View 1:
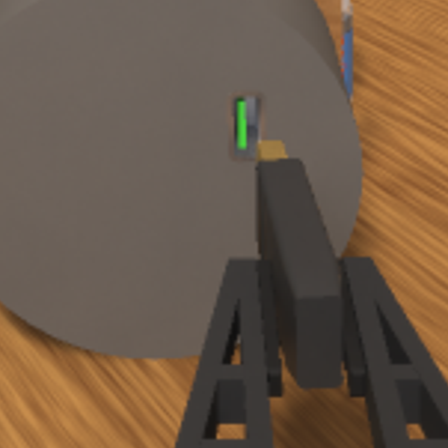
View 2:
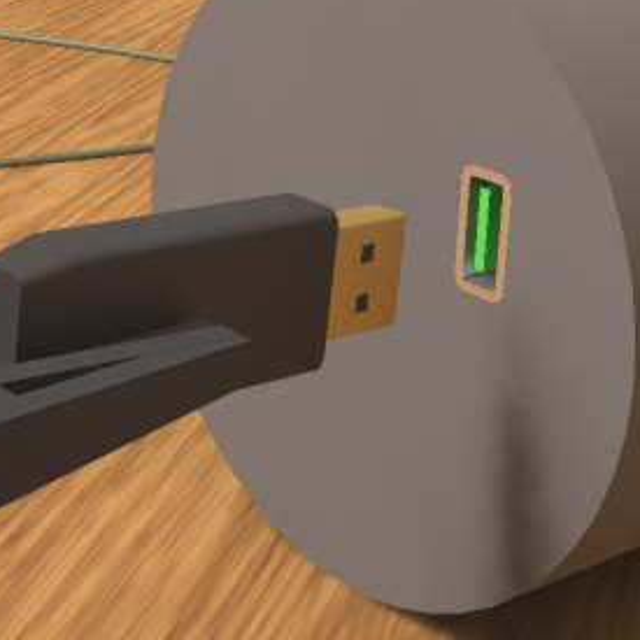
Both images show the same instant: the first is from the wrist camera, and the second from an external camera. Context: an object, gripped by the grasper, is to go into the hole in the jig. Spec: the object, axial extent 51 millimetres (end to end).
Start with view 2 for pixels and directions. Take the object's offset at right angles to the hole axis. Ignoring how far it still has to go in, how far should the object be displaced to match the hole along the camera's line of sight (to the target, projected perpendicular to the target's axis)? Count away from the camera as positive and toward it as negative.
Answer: +3.3 mm
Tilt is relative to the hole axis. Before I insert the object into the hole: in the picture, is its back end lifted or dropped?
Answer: Lifted
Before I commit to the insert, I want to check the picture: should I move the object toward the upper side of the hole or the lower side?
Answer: Move it toward the upper side in the picture.
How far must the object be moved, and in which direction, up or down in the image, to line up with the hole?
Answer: 0.7 mm up
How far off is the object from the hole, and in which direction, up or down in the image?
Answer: 0.7 mm down
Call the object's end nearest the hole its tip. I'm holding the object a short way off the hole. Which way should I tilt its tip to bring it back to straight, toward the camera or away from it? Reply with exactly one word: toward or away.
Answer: toward
